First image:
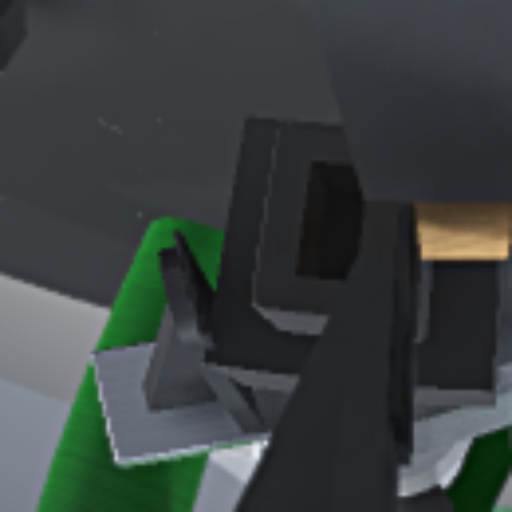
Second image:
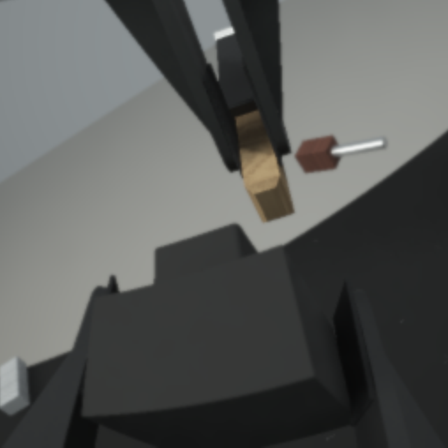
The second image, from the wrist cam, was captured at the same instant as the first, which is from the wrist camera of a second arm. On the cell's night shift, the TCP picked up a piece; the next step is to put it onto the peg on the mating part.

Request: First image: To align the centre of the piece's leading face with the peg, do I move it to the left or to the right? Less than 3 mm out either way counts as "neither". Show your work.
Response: Leading end at (342, 221), peg at (464, 201)
Gap along the axis ≈ 11.9 mm
Pushed straight on, it lands at (330, 189)
Its miss has a component of 129.4 px to the left
Scale that way ≈ 10.07 px/mm
Offset = 129.4 / 10.07 = 12.9 mm
Answer: right
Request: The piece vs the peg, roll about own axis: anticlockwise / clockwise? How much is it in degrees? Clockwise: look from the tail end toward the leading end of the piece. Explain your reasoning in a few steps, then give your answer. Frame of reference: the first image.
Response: Across its leading end, its midline runs from (263, 213) to (424, 226)
Matched to the peg, that would run from (263, 216) to (424, 223)
So it's rolled about 3° anticlockwise
Answer: 3° anticlockwise
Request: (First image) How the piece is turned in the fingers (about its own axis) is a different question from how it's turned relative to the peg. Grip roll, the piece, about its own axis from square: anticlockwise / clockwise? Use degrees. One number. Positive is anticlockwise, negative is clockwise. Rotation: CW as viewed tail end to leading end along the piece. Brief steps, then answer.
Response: Across its leading end, its midline runs from (263, 213) to (424, 226)
Square in the fingers, that would run from (265, 242) to (420, 197)
So it's rolled about 23° anticlockwise
Answer: 23
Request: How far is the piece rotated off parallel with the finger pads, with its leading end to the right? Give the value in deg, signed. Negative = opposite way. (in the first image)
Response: -7
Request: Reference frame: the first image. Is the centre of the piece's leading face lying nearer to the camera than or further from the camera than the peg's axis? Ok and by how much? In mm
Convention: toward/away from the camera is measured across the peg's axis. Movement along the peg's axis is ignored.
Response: 3.7 mm further
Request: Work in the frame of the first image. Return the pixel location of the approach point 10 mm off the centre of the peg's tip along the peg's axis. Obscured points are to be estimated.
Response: (464, 227)
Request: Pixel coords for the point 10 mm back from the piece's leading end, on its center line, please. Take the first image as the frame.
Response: (355, 243)
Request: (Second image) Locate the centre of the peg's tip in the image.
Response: (271, 205)
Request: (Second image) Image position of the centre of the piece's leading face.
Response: (218, 266)
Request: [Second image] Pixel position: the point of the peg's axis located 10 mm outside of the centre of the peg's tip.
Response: (278, 239)
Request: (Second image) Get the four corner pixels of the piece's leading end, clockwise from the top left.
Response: (152, 248), (237, 220), (277, 279), (203, 302)
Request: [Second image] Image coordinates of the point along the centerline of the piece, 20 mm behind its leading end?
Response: (227, 350)
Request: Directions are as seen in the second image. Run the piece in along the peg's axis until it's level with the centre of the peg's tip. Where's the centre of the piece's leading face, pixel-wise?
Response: (216, 224)
